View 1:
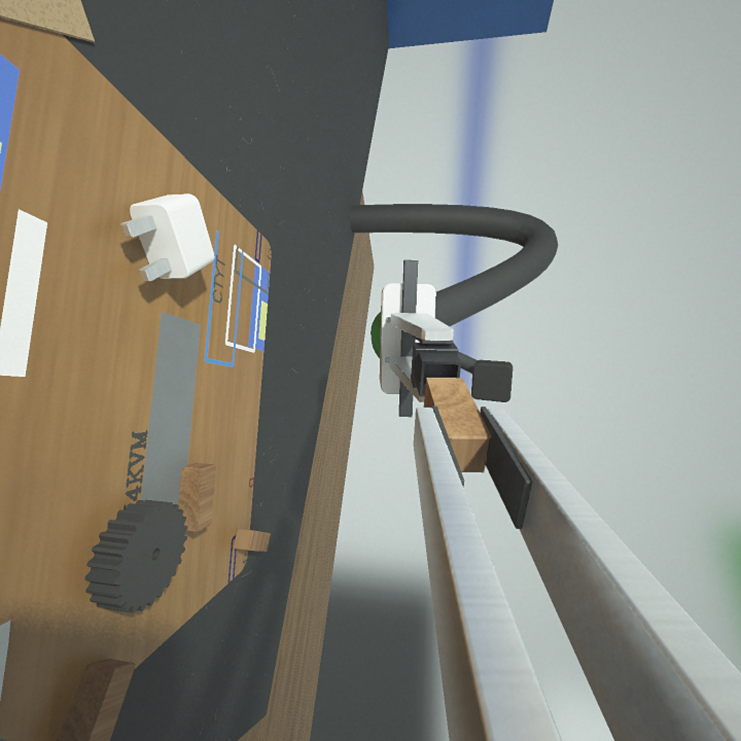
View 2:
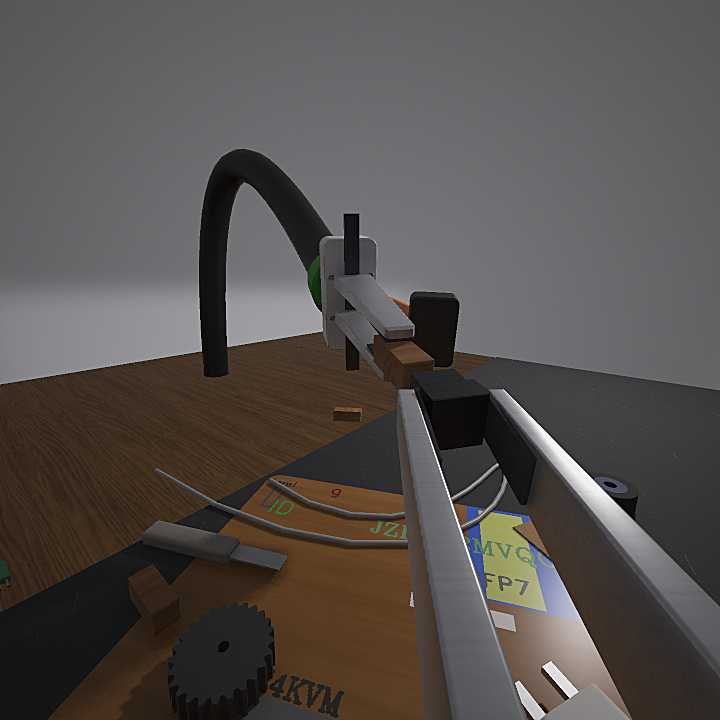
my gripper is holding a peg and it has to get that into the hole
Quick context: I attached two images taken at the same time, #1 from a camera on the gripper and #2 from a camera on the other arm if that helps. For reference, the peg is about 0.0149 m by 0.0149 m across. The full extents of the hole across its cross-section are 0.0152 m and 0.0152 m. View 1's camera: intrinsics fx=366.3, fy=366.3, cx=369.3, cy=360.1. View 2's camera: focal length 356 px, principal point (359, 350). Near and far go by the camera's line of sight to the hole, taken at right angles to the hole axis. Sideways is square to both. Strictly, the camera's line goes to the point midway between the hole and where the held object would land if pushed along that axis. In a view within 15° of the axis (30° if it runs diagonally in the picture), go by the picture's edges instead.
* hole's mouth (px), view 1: (440, 379)
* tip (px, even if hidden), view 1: (442, 392)
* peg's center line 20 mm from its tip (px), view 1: (452, 420)
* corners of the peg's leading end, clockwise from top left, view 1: (427, 378), (460, 378), (456, 406), (424, 406)
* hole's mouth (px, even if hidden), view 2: (430, 390)
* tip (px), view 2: (418, 377)
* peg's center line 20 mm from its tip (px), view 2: (400, 360)
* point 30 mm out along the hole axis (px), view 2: (406, 361)
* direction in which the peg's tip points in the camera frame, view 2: [0.29, 0.36, -0.89]
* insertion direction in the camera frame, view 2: [0.21, 0.36, -0.91]
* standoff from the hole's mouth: 15 mm
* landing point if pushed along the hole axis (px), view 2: (432, 394)
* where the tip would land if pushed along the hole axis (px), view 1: (436, 378)
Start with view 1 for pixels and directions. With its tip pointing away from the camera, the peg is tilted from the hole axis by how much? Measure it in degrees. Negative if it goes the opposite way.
-5
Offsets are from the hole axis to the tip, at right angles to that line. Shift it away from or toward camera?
Away
